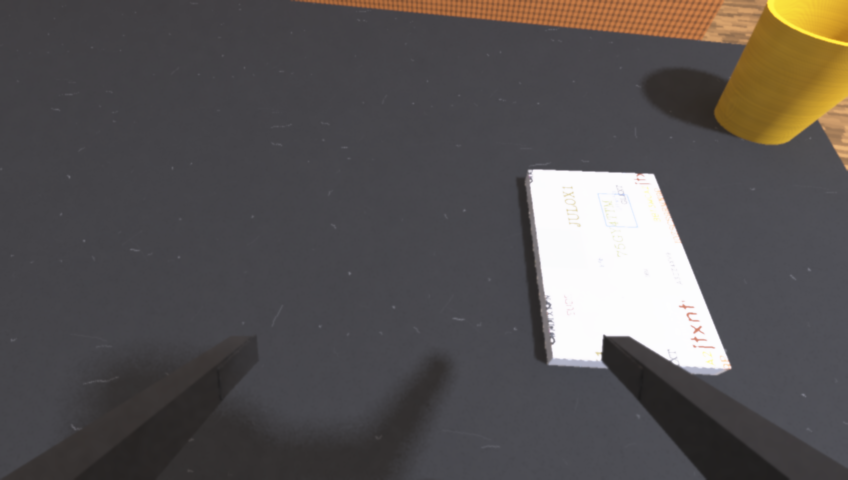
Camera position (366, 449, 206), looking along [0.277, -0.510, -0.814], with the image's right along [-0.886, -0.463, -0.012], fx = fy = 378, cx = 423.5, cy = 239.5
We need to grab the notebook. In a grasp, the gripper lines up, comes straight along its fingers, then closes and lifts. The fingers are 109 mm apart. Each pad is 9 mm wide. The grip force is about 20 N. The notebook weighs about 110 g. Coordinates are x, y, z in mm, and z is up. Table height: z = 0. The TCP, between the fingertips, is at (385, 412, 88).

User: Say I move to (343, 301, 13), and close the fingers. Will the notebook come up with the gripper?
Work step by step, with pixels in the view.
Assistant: Open fingertips: (485, 261) and (668, 261)
Their height above the table: 13 mm
Way in: a finger hits the notebook at (669, 268).
Answer: No.
